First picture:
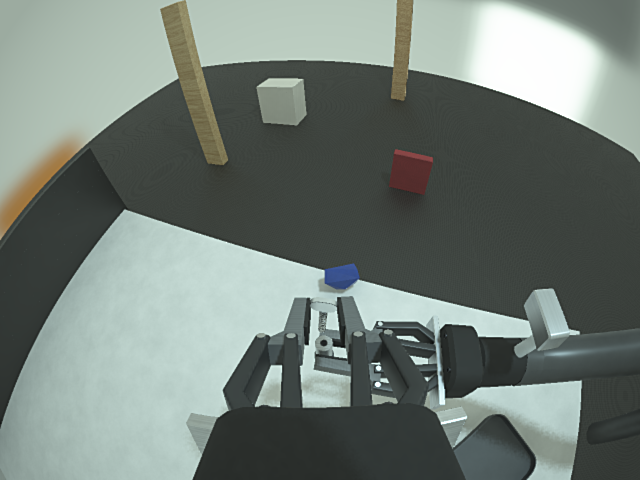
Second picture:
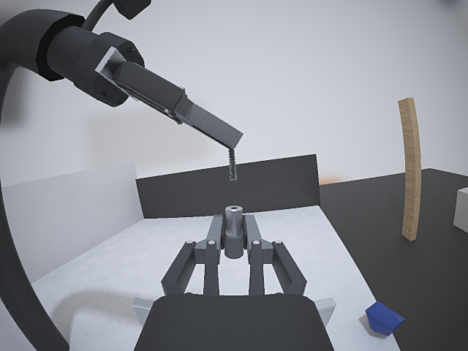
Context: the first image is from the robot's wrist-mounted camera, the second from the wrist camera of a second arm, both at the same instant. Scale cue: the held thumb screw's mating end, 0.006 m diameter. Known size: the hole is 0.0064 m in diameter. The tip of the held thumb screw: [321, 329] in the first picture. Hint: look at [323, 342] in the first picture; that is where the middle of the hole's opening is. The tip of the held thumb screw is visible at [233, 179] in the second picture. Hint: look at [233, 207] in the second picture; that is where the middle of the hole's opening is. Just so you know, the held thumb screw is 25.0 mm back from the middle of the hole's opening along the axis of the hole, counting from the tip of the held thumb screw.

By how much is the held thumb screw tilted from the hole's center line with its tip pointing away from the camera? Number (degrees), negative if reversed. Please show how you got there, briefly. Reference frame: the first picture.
Tip at [321, 329]
30 mm back along its center line: [323, 311]
If it were straight, that would be at [321, 308]
The difference has a component of 2.8 px toward the camera
At about 1.23 px/mm, that's 2.8 / 1.23 = 2.3 mm
Its rear end leans asin(2.3 / 30) = 4° that way, so its tip points away from the camera
=> 4
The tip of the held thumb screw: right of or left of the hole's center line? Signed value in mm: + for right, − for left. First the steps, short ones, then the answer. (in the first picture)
Tip at [321, 329], hole at [323, 342]
Gap along the axis ≈ 25.0 mm
Pushed straight in, it lands at [322, 343]
Its miss has a component of 1.4 px left
Scale that way ≈ 1.18 px/mm
Offset = 1.4 / 1.18 = 1.2 mm
=> -1.2
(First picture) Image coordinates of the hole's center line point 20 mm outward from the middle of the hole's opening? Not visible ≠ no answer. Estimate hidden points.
[323, 332]
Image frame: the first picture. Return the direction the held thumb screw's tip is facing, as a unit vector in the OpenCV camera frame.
[-0.03, 0.68, 0.74]
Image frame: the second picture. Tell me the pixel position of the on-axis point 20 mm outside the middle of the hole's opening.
[233, 185]
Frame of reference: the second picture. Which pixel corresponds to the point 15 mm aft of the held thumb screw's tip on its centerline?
[232, 162]
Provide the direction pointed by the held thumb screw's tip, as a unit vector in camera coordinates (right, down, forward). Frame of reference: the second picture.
[0.07, 0.98, 0.19]
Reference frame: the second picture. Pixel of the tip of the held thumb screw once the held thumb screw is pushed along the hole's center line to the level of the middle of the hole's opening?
[233, 207]
